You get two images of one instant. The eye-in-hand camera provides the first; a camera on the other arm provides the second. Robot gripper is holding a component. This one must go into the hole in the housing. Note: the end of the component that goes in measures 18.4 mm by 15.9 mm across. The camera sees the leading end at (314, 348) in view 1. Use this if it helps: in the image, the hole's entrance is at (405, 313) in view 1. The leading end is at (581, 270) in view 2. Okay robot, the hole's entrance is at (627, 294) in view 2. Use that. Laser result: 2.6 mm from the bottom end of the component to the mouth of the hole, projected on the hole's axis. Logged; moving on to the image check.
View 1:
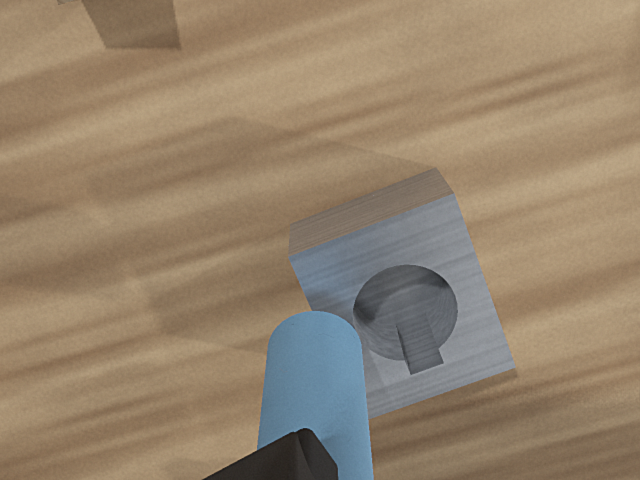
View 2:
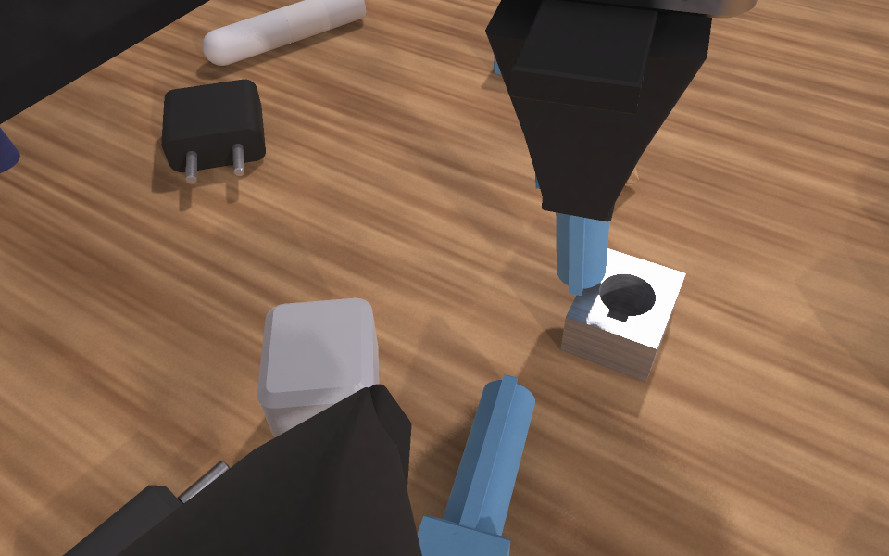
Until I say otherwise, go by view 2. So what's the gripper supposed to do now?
Tilt the component's rear end 5° right and 6° to the far side, pivoting on its leading end. Twist it 10° clockwise, as seen from its rear end. Shift the component 0.0159 m right and 0.0038 m to the near side. Then push it straight in.
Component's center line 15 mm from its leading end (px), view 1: (314, 405)
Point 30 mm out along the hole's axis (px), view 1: (433, 408)
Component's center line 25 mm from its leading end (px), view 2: (582, 219)
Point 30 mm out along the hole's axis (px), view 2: (644, 227)
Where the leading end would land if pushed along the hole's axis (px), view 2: (580, 276)
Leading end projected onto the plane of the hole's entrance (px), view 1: (314, 341)
